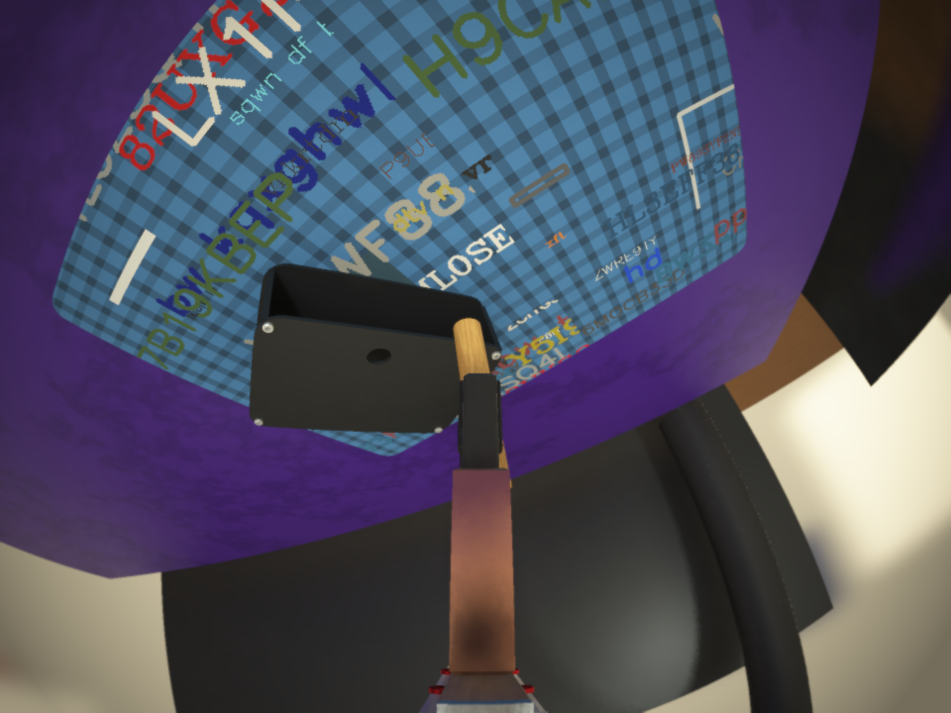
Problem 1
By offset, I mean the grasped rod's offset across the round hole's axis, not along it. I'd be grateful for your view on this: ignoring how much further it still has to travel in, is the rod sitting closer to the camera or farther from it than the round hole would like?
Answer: closer

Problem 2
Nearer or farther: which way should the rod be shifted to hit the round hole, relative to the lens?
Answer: Farther

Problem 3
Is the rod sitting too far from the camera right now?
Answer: No

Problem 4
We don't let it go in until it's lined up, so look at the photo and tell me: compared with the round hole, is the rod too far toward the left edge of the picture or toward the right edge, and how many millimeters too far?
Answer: Toward the right edge, 38 mm

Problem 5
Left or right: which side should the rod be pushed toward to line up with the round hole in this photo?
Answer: left

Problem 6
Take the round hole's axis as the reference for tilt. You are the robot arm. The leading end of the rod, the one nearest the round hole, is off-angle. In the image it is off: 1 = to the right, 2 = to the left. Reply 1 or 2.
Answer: 1

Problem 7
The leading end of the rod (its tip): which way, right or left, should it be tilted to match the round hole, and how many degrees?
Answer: Left, 7°

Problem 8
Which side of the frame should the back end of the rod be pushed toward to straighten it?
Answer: Right
